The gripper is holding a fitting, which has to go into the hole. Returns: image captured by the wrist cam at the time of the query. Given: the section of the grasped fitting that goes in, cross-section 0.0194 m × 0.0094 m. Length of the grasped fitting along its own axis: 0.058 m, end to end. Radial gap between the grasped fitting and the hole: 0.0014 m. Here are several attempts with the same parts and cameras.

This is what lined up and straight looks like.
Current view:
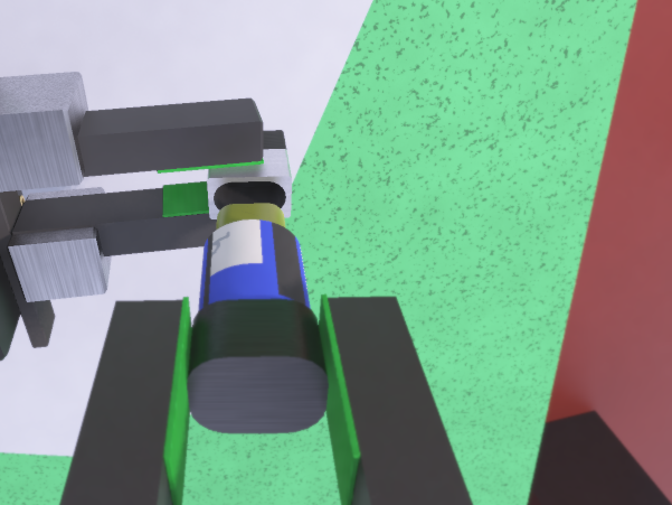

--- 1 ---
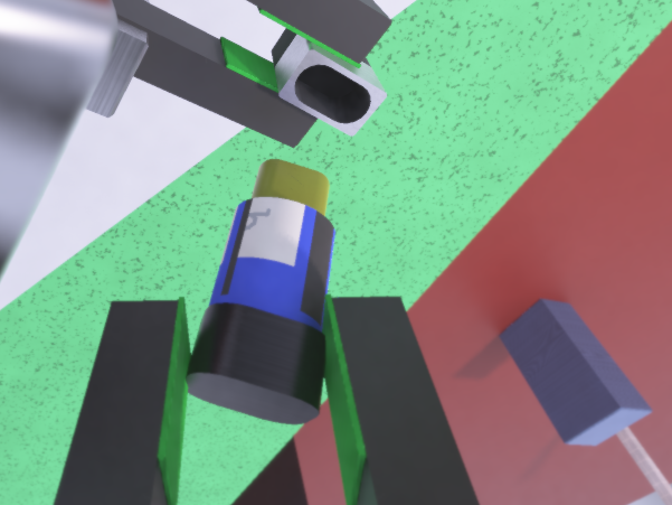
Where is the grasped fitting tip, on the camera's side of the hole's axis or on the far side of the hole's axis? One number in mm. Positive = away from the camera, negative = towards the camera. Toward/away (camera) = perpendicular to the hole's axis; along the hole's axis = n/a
+14.1
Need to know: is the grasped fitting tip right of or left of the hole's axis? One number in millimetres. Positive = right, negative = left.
-15.1
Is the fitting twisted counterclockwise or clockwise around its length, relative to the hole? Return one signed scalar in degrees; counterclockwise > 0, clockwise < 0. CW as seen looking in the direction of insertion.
+17
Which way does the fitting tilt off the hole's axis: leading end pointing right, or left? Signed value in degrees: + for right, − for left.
+18
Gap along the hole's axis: 11.0 mm

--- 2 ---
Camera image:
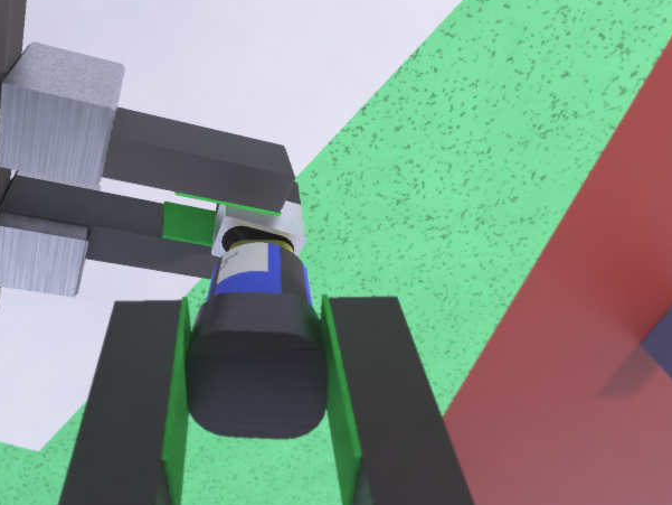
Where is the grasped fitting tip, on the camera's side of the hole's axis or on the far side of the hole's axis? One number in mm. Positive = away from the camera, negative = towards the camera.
+1.7
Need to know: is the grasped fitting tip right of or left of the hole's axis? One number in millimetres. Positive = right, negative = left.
+0.9
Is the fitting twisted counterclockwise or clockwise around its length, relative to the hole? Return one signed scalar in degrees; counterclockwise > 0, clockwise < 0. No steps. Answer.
+19
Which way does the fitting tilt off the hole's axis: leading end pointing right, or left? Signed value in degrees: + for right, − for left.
+2
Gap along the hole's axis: 1.5 mm
